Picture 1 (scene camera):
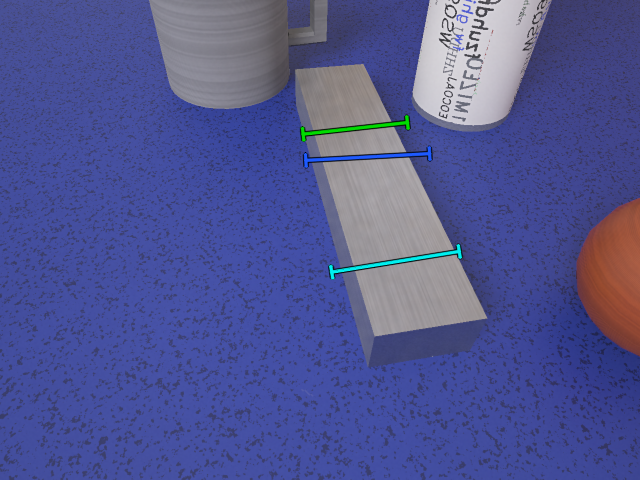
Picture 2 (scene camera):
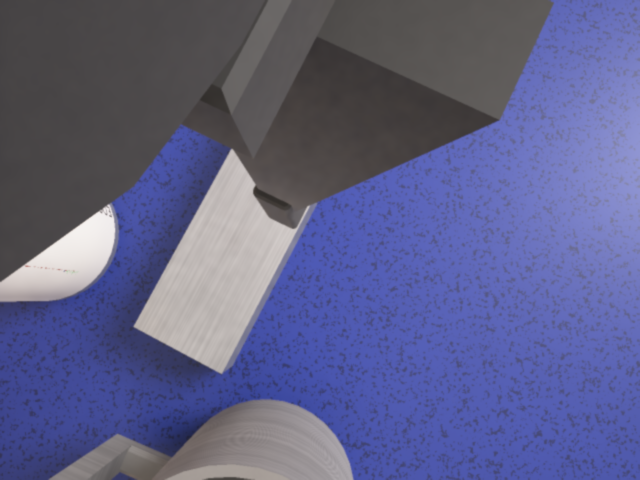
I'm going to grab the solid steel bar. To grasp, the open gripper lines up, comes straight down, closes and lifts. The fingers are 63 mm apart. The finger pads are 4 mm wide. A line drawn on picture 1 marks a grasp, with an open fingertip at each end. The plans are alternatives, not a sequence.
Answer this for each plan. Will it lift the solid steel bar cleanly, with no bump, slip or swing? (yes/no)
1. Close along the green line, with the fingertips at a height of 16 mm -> no
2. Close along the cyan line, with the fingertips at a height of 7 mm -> no
